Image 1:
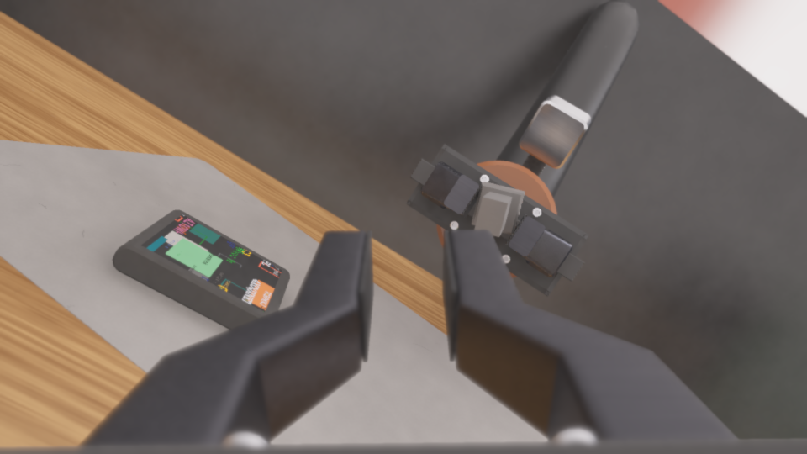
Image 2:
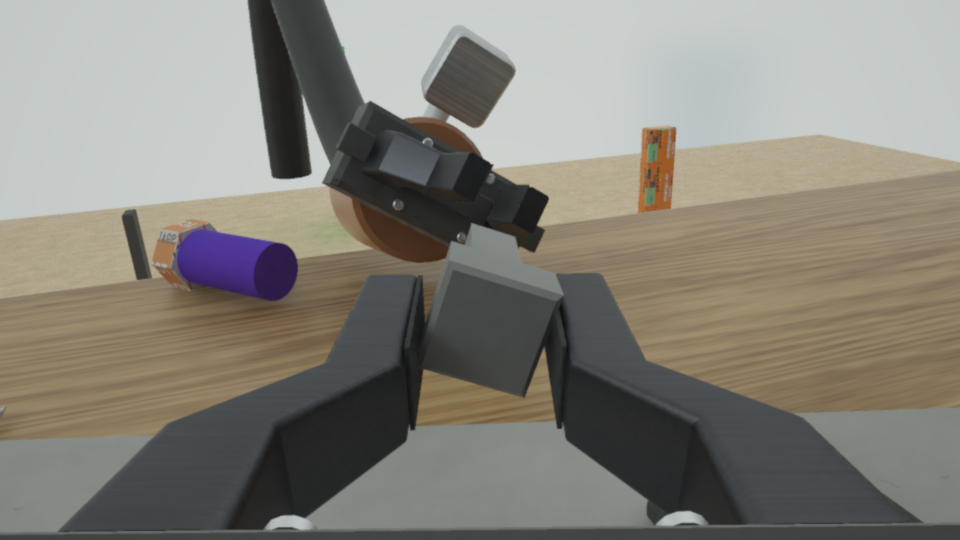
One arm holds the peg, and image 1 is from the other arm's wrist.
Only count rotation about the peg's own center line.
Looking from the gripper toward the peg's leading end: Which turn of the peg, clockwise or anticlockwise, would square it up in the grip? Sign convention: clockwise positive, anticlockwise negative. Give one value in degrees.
-18

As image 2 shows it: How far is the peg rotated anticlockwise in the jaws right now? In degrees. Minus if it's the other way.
-18

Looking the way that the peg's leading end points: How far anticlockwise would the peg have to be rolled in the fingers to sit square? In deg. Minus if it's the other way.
18
